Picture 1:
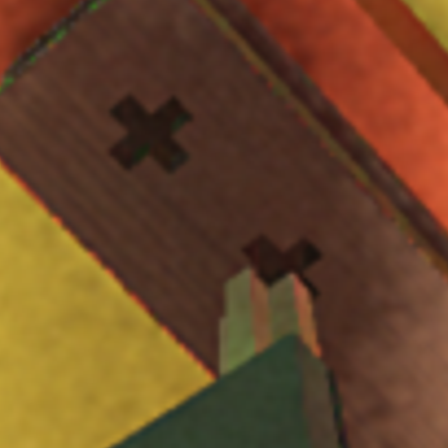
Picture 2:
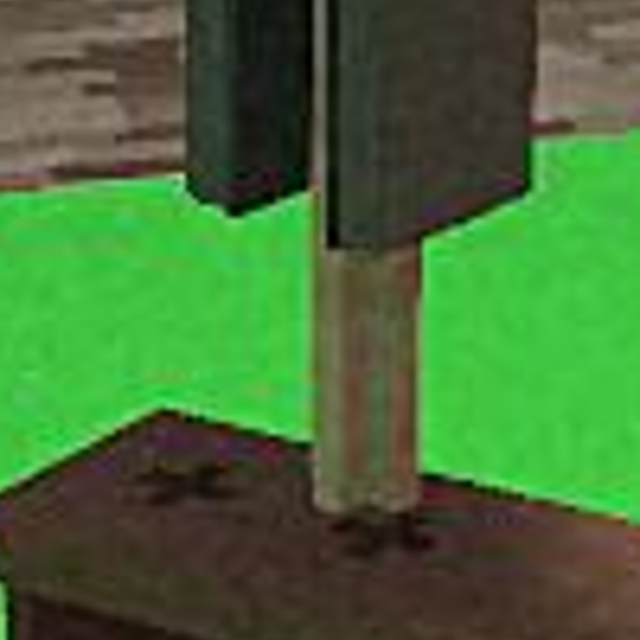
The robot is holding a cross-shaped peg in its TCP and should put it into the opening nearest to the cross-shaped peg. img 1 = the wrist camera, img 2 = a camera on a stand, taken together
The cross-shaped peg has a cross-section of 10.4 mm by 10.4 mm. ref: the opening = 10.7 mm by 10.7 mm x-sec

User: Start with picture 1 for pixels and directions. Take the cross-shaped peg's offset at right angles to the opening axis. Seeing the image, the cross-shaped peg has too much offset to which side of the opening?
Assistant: The left
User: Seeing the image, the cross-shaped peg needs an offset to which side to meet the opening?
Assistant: The right
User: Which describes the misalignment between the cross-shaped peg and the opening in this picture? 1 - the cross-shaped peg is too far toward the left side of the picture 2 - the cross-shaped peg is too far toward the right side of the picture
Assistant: 1
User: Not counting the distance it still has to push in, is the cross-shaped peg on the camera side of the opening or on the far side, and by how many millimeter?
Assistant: On the far side, 2 mm.
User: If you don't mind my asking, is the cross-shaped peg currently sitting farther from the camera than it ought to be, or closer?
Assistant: farther
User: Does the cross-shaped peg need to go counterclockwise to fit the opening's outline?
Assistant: Yes
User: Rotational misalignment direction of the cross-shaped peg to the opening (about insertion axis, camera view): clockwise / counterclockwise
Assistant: clockwise
